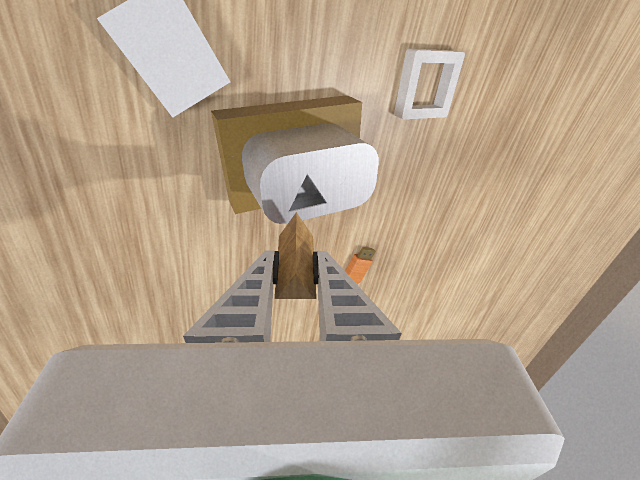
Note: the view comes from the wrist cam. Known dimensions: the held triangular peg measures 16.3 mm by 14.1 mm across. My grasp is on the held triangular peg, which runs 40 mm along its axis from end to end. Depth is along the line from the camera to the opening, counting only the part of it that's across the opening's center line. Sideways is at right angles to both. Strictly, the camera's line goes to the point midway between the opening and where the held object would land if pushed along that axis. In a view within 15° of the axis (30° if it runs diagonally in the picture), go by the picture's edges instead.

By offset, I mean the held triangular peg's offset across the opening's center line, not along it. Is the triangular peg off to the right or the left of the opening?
It's off to the left.

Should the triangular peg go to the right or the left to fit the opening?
It should go to the right.

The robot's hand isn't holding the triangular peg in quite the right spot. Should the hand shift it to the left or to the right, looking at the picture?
It should shift it to the right.

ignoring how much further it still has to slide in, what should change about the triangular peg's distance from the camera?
make it closer

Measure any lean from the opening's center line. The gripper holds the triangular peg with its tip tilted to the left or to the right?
The tip is tilted to the right.

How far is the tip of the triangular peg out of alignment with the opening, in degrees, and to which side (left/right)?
20 degrees, right
